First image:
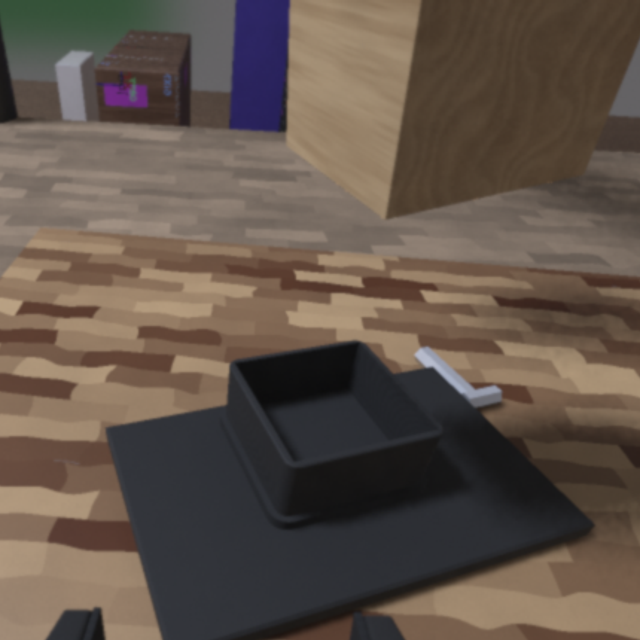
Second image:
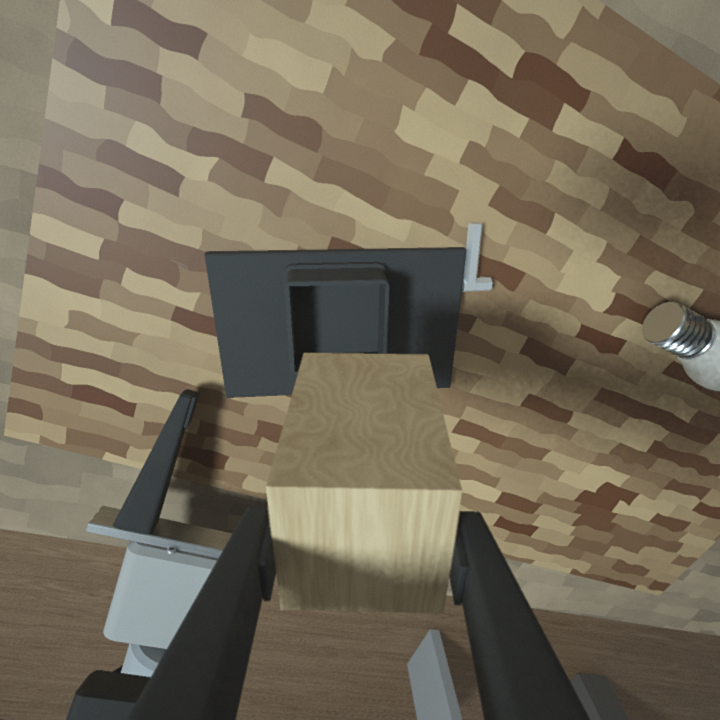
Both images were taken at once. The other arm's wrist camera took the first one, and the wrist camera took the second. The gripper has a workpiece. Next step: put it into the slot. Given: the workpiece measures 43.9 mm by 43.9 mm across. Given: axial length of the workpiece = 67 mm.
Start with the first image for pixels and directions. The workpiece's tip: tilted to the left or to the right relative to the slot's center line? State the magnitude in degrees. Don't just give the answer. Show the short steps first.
Tip at [421, 159]
20 mm back along its center line: [444, 44]
If it were straight, that would be at [454, 43]
The difference has a component of 10.0 px to the left
At about 5.49 px/mm, that's 10.0 / 5.49 = 1.8 mm
Its rear end leans asin(1.8 / 20) = 5° that way, so its tip points to the right
=> Right, 5 degrees
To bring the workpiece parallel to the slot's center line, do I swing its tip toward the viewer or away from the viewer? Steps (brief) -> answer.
Tip at [421, 159]
20 mm back along its center line: [444, 44]
If it were straight, that would be at [454, 43]
The difference has a component of 1.1 px toward the viewer
At about 0.71 px/mm, that's 1.1 / 0.71 = 1.5 mm
Its rear end leans asin(1.5 / 20) = 4° that way, so its tip points away from the viewer
=> Toward
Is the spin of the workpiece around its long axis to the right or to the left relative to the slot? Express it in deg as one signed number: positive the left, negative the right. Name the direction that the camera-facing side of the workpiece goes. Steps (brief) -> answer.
Across its tip, its midline runs from [329, 178] to [507, 141]
Matched to the slot, that would run from [329, 178] to [507, 141]
So it's rolled about 0°
=> 0
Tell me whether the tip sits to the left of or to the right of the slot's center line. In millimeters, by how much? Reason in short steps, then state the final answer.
Tip at [421, 159], slot at [331, 394]
Gap along the axis ≈ 65.9 mm
Pushed straight in, it lands at [353, 396]
Its miss has a component of 22.3 px to the right
Scale that way ≈ 3.36 px/mm
Offset = 22.3 / 3.36 = 6.6 mm
=> Right, 6.6 mm
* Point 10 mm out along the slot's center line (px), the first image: [337, 367]
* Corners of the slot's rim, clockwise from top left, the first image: [234, 362], [359, 342], [439, 429], [294, 462]
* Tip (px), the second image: [365, 405]
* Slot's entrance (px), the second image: [338, 329]
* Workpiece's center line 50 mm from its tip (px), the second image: [363, 504]
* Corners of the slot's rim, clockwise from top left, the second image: [288, 286], [385, 283], [382, 368], [294, 371]
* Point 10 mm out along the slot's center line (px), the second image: [339, 337]
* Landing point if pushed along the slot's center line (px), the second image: [350, 334]
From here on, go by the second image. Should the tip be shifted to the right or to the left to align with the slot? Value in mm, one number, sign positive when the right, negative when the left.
-5.6
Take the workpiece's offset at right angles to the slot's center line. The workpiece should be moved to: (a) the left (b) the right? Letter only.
a
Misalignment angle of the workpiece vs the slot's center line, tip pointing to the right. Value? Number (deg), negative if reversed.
7
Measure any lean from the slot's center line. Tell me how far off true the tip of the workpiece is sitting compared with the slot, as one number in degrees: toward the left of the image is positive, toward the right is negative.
-7°
